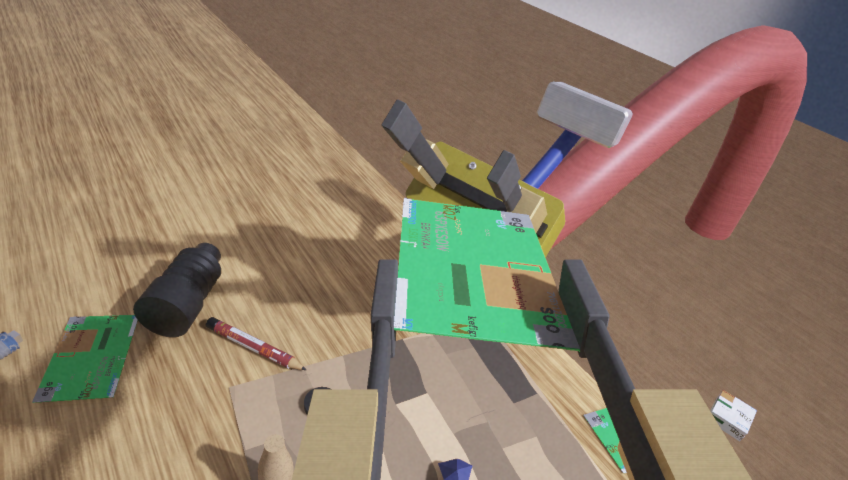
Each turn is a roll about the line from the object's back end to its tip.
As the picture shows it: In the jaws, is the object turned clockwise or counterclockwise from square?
Clockwise
